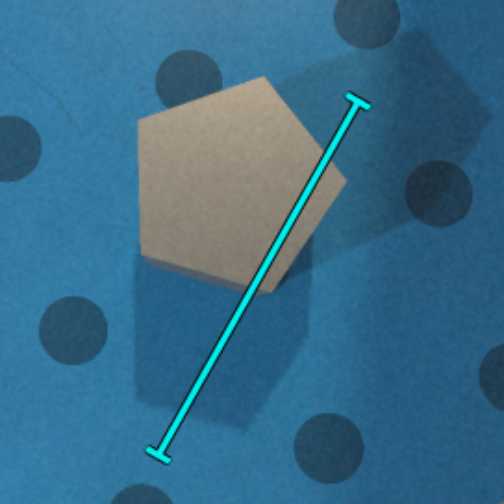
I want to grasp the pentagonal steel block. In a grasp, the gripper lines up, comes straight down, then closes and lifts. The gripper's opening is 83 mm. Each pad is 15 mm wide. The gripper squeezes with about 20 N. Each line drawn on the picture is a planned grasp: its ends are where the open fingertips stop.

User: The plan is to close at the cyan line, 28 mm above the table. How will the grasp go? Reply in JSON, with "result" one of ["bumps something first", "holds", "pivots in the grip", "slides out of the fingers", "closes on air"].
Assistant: {"result": "holds"}
